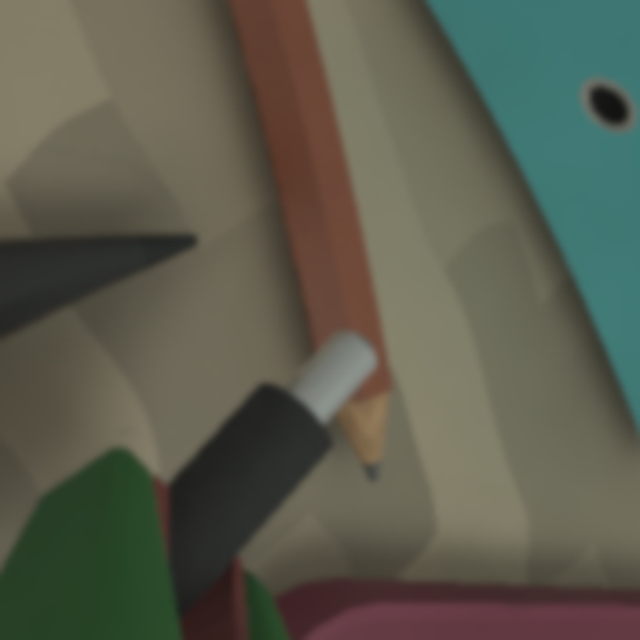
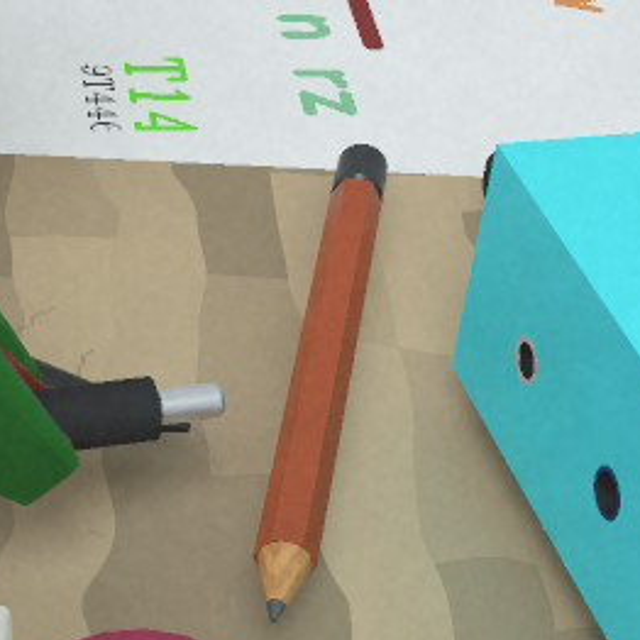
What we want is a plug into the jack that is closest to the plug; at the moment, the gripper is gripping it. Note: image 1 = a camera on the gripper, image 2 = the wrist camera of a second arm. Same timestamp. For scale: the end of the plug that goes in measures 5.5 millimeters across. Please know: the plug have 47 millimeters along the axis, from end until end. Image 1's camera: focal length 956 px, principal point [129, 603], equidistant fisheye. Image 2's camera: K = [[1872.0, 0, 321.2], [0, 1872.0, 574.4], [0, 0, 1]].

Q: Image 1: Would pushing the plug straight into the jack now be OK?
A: Not yet. Shift the plug 0.29 cm to the right and 0.08 cm nearer to the camera. Then slide it straight in.
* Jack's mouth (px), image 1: [608, 105]
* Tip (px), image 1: [360, 344]
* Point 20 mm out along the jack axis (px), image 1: [533, 190]
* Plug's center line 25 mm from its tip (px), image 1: [204, 517]
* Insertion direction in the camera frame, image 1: [0.67, -0.74, 0.08]
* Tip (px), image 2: [221, 399]
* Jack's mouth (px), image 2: [526, 360]
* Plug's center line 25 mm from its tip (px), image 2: [63, 419]
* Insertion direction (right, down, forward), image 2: [0.95, -0.14, 0.29]
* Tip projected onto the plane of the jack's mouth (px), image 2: [519, 363]
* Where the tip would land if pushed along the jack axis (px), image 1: [589, 93]
